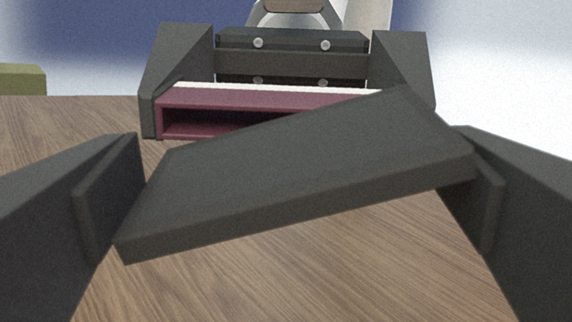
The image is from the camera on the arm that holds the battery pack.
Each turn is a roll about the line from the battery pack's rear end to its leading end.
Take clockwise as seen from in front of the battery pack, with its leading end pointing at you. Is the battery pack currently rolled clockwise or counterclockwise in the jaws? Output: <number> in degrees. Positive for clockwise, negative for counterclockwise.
14.5
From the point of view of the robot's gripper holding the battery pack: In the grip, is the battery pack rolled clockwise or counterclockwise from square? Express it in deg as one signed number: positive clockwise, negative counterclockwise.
-14.5
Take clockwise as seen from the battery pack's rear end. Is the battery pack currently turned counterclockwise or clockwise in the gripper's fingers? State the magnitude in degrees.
14.5° counterclockwise
